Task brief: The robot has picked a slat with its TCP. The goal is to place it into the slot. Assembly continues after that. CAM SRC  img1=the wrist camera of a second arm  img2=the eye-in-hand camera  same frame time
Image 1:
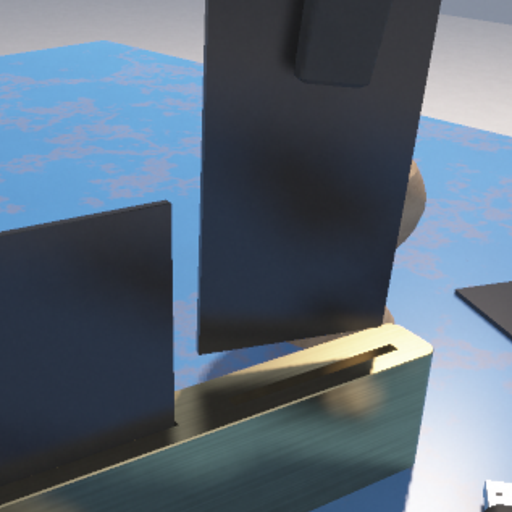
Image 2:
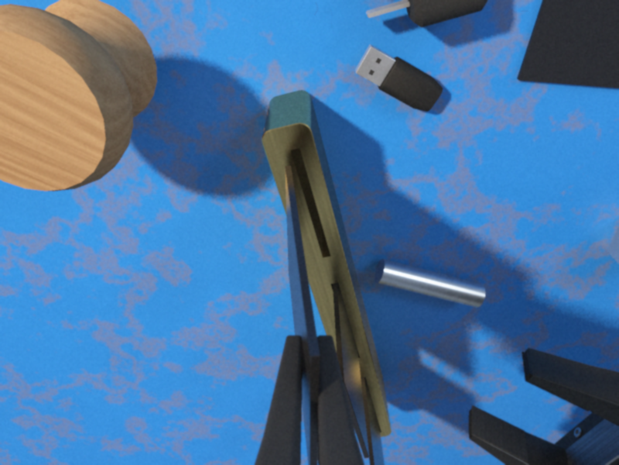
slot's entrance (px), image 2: (312, 207)
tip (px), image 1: (291, 338)
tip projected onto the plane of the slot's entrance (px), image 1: (290, 357)
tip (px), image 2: (289, 222)
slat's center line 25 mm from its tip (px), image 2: (294, 261)

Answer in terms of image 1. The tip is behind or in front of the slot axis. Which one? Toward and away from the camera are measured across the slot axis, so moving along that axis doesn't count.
behind

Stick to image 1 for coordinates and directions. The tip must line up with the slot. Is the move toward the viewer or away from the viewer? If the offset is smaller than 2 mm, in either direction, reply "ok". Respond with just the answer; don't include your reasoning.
toward
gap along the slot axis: 0.57 cm
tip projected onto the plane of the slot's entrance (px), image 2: (289, 215)
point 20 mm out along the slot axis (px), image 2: (312, 234)
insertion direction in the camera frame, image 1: [-0.03, 0.86, 0.50]

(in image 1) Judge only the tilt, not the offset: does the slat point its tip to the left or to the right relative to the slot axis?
left

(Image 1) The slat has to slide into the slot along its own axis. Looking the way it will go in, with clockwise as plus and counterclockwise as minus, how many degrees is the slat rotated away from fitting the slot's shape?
+14.3°

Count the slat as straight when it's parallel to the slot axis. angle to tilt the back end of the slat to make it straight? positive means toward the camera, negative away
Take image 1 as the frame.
-5.6°

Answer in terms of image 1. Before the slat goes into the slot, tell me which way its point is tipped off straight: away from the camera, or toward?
Away
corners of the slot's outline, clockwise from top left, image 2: (290, 150), (299, 148), (330, 256), (322, 257)
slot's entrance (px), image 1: (318, 372)
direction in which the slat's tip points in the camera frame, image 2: [-0.10, -0.57, 0.82]
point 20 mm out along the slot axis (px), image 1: (324, 304)
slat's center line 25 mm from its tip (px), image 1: (300, 256)
